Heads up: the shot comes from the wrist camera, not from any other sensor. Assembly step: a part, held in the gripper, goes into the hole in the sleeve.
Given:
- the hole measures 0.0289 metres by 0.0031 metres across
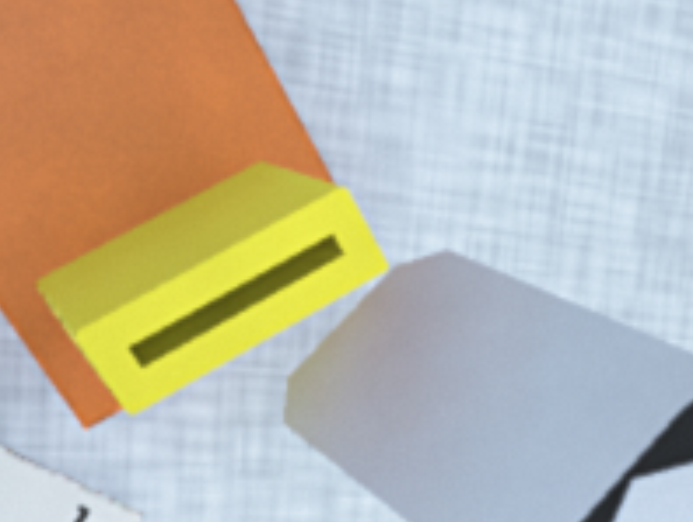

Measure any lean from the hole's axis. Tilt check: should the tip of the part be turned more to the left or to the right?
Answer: right

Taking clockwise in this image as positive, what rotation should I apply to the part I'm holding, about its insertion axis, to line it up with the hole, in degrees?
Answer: +16°

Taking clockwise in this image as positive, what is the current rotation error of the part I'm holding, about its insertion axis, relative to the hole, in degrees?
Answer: -16°

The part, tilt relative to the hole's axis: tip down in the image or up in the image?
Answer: Up
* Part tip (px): (342, 322)
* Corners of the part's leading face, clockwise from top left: (392, 267), (395, 270), (292, 378), (289, 375)
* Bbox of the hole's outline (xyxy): [127, 233, 344, 368]
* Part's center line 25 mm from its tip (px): (431, 374)
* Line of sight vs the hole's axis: 14°
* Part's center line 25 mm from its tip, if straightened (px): (411, 362)
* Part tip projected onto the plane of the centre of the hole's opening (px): (296, 295)
